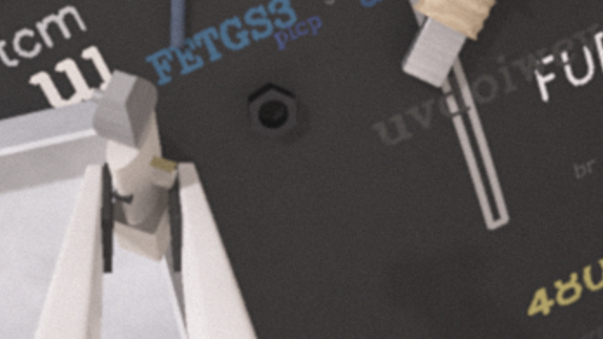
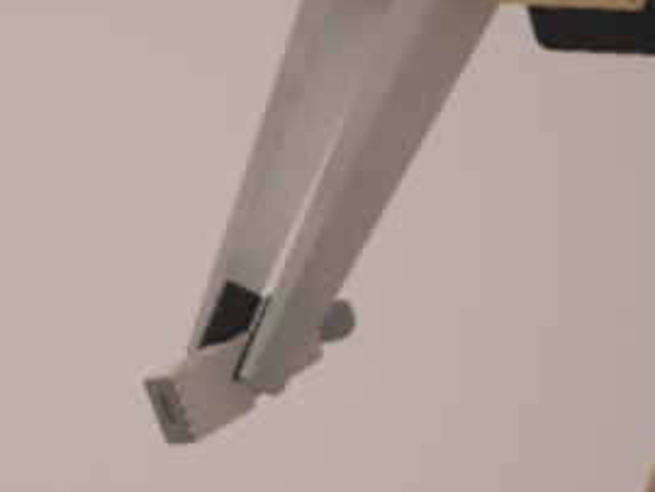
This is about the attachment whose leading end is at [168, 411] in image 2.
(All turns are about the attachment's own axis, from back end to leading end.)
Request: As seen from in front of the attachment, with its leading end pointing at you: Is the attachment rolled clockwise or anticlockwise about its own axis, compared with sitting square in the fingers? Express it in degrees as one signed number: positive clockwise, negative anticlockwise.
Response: -24

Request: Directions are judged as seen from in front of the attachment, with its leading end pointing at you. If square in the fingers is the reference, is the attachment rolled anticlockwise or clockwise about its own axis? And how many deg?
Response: anticlockwise, 24 degrees

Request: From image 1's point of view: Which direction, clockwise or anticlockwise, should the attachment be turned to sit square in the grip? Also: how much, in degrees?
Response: anticlockwise, 24 degrees

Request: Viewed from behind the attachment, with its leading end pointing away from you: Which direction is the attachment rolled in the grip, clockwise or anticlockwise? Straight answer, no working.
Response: clockwise
